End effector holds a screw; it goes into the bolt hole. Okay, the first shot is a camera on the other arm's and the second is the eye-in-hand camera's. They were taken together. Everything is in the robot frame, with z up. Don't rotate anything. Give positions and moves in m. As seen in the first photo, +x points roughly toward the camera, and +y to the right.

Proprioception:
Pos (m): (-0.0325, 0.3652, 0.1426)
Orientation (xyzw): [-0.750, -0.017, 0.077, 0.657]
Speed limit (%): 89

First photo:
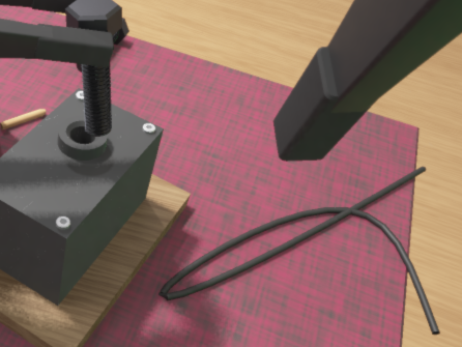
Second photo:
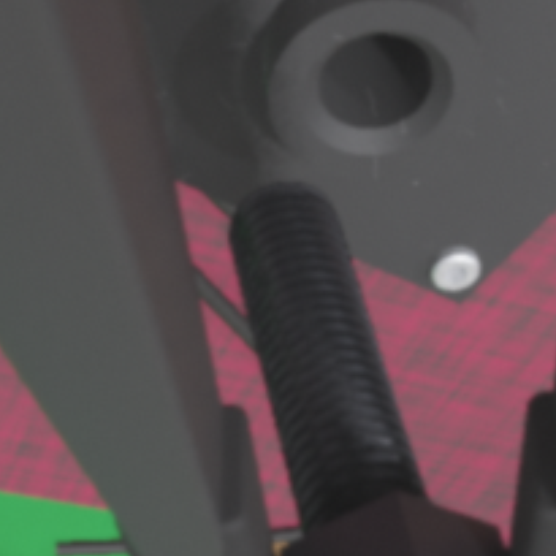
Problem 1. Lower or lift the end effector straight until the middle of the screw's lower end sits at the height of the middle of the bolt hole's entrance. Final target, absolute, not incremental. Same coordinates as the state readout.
(-0.0325, 0.3652, 0.1299)
